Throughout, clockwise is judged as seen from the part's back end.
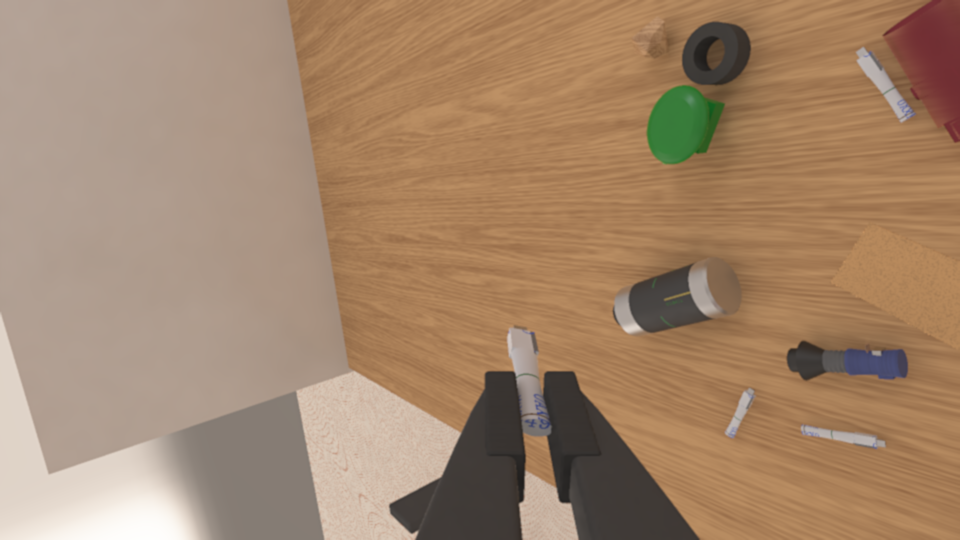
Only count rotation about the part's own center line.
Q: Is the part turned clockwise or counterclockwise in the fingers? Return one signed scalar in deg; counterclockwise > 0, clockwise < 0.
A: -12
